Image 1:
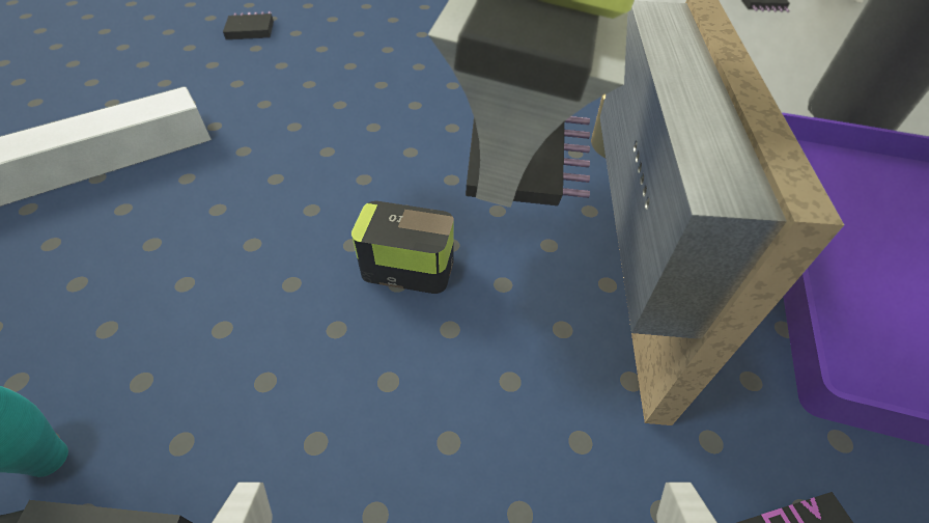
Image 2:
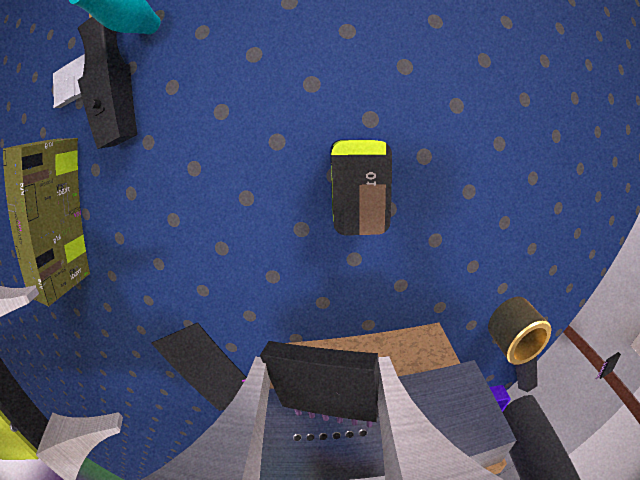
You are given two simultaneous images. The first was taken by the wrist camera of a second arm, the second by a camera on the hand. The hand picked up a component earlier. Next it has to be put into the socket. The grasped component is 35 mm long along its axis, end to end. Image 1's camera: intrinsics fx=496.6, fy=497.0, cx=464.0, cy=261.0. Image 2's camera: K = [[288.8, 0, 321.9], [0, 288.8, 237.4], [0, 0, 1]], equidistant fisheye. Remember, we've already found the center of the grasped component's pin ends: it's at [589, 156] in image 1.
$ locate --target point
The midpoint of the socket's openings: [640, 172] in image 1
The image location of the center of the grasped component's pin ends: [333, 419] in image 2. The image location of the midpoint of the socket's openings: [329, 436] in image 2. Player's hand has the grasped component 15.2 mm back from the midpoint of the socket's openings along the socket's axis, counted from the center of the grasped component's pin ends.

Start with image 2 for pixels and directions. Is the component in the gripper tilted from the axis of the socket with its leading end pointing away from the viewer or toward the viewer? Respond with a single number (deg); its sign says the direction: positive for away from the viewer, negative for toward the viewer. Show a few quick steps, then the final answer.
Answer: If it were straight, the component would be seen about 34° from end-on
It's seen about 31° from end-on
Its rear end leans 34 - 31 = 3° toward the viewer, so its leading end points away from the viewer
Answer: 3
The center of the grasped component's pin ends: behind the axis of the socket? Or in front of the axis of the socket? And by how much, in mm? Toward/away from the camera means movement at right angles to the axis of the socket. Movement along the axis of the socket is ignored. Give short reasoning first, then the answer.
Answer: Image 2: leading end at [333, 419], socket at [329, 436]
Image 1: leading end at [589, 156], socket at [640, 172]
Let g be the gap along the axis, d the offset away from image 2's camera, and s the offset to the right in image 2
s ≈ 2.6 mm
In image 2 it looks 5.4 mm out along the axis: 0.51 g + 0.86 d - 0.02 s = 5.4
In image 1 it looks 14.9 mm out along the axis: 0.96 g + 0.13 d + 0.24 s = 14.9
Solving: g = 15.2 mm, d = -2.7 mm
Answer: In front, 2.7 mm
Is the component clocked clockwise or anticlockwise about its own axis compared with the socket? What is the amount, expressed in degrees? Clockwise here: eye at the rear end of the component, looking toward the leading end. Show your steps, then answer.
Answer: Across its leading end, its midline runs from [297, 413] to [371, 425]
Matched to the socket, that would run from [294, 422] to [372, 415]
So it's rolled about 17° clockwise
Answer: Clockwise, 17°
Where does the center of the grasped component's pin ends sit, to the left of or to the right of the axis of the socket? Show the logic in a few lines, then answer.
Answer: Leading end at [333, 419], socket at [329, 436]
Gap along the axis ≈ 15.2 mm
Pushed straight in, it lands at [337, 439]
Its miss has a component of 6.8 px to the right
Scale that way ≈ 2.63 px/mm
Offset = 6.8 / 2.63 = 2.6 mm
Answer: Right
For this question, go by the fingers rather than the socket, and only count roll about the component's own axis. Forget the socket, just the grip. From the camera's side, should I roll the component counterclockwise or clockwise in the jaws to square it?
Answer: counterclockwise
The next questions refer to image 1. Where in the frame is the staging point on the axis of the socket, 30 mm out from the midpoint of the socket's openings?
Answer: [537, 165]
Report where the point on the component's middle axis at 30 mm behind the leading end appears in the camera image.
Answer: [487, 146]
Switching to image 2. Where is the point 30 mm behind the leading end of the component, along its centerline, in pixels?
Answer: [319, 366]
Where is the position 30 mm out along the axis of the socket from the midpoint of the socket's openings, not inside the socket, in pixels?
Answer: [317, 390]
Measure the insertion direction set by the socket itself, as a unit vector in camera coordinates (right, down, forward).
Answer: [0.14, 0.93, 0.35]
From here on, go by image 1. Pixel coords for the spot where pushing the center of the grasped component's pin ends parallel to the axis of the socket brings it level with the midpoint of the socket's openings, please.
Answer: [641, 160]
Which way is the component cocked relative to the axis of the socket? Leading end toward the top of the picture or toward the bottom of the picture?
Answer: Down
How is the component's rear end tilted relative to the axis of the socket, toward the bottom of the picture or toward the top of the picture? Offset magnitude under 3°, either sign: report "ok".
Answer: ok
